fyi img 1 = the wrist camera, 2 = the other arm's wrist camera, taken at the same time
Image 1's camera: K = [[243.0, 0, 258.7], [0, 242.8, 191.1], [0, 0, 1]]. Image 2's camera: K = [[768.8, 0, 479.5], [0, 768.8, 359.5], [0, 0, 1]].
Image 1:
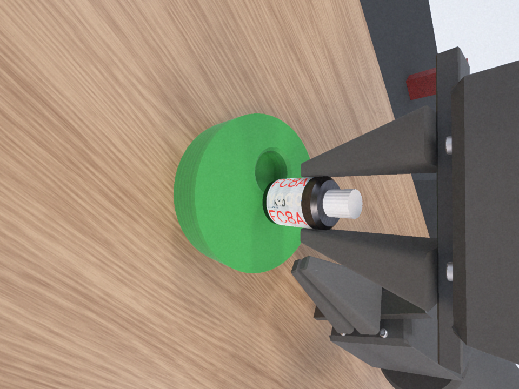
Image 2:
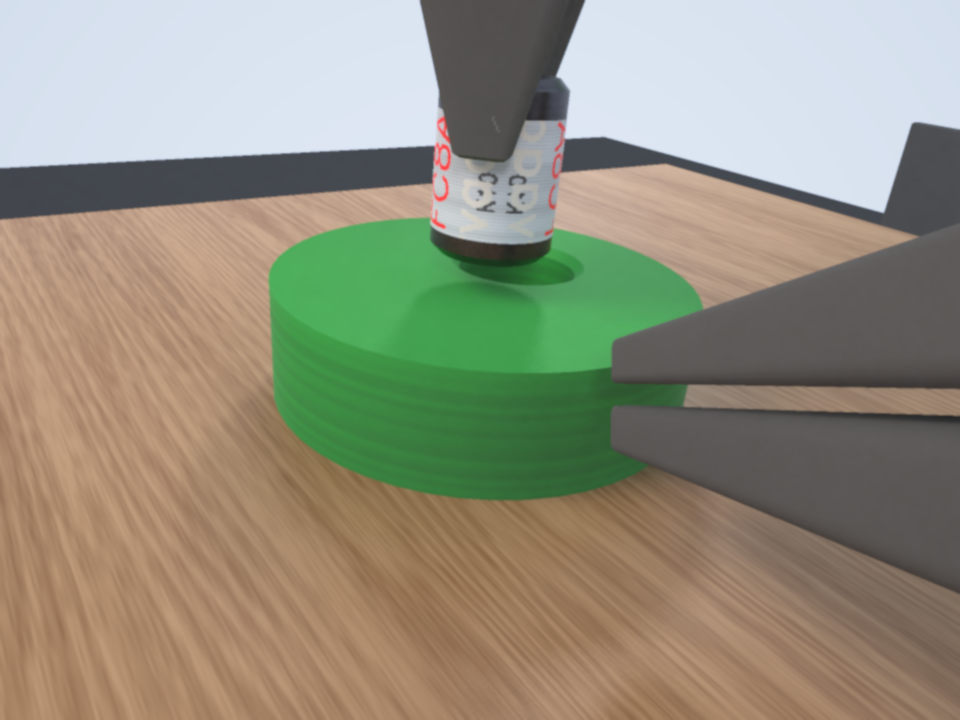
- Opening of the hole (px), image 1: (274, 172)
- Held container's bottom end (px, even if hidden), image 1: (276, 201)
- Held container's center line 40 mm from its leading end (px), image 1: (339, 203)
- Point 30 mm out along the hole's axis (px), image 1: (315, 171)
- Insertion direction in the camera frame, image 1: [-0.65, -0.03, 0.76]
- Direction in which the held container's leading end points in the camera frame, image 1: [-0.65, 0.01, 0.76]
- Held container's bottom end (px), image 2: (489, 251)
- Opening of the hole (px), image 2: (517, 261)
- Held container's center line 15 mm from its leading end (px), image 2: (496, 180)
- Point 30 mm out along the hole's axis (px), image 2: (531, 130)
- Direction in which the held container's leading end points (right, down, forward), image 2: [-0.08, 0.91, 0.40]
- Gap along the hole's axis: 7.1 mm
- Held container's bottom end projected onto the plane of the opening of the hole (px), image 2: (486, 283)
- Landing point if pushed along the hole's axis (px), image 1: (268, 200)
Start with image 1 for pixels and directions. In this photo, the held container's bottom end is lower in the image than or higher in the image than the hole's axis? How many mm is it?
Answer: Lower, 17.0 mm
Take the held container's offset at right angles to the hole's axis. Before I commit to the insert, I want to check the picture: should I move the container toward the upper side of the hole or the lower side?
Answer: Move it toward the upper side in the picture.
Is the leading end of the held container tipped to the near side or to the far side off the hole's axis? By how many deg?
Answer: 0°
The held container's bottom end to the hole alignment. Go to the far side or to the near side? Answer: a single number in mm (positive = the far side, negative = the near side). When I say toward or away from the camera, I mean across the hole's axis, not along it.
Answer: 4.6
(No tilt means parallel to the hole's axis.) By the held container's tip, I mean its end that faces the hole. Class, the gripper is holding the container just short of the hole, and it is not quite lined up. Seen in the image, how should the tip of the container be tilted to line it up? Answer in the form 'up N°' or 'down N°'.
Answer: up 2°
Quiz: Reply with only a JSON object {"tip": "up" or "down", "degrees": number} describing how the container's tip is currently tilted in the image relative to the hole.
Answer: {"tip": "down", "degrees": 2}
